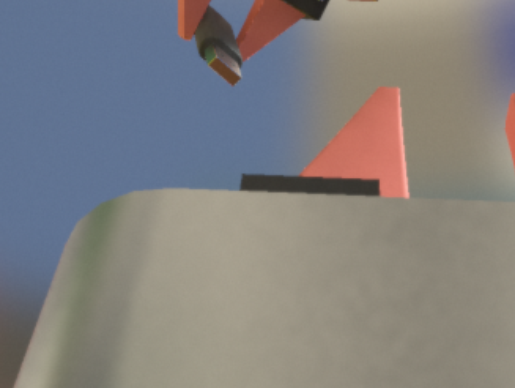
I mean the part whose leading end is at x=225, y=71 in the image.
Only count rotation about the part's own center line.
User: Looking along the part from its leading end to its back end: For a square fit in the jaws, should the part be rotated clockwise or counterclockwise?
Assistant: Counterclockwise
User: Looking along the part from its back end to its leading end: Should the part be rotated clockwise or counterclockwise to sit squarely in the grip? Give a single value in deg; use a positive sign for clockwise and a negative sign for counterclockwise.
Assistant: 12
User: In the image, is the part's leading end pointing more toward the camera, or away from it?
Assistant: Toward
